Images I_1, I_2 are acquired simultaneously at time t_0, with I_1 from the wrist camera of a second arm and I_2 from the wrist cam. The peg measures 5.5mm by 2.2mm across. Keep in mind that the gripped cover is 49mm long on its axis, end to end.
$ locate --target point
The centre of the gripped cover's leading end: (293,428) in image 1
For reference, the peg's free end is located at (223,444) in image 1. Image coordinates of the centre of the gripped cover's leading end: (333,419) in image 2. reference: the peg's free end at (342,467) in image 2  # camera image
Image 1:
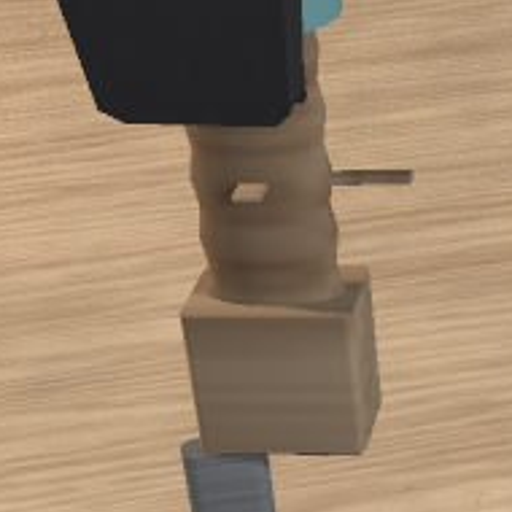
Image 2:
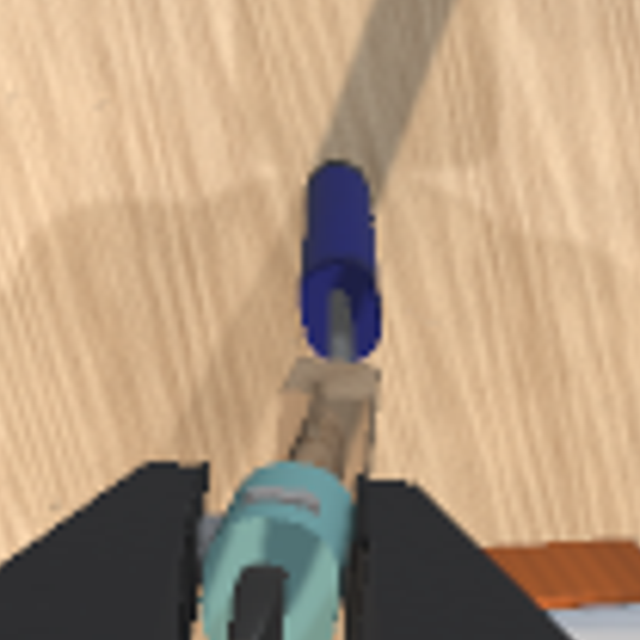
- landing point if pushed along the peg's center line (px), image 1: (294,437)
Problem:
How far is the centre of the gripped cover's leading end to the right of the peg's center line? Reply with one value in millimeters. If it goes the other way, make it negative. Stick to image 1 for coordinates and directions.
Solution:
4.6
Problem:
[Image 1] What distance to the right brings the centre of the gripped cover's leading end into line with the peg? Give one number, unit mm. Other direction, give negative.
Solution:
-4.6
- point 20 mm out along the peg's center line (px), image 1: (179,162)
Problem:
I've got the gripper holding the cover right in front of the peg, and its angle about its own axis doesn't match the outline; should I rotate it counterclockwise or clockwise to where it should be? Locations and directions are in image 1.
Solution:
Rotate it 15.4° counterclockwise.
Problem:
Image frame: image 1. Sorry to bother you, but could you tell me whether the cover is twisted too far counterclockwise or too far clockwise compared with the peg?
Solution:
Clockwise
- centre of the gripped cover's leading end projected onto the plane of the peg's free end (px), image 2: (333,416)
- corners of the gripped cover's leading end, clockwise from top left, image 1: (226,400), (383,401), (365,457), (200,456)
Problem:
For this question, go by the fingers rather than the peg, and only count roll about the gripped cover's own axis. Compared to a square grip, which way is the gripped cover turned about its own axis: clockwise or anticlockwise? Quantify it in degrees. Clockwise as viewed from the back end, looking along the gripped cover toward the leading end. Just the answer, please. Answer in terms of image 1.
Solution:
anticlockwise, 0.1°
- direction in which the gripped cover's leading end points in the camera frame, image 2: [0.07, -0.32, 0.95]
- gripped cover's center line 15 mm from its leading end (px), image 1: (265,208)
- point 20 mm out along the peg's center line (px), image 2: (343,551)
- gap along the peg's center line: 0.7 mm
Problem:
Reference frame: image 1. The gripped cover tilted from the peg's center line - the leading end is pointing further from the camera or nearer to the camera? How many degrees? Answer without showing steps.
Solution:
nearer, 6.7°
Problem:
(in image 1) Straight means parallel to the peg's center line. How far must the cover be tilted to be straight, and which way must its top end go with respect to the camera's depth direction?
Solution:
6.7 degrees, top end toward the camera
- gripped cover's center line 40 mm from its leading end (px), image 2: (263,615)
